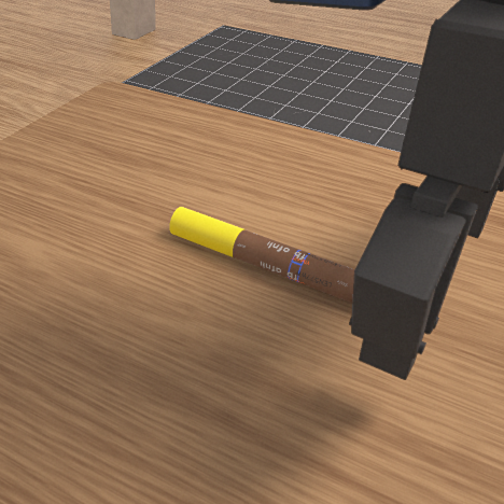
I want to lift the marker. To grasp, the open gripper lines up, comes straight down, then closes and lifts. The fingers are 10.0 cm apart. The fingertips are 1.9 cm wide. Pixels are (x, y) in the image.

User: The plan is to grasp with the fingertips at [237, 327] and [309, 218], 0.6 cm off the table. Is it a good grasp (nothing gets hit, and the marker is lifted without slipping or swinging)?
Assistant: Yes
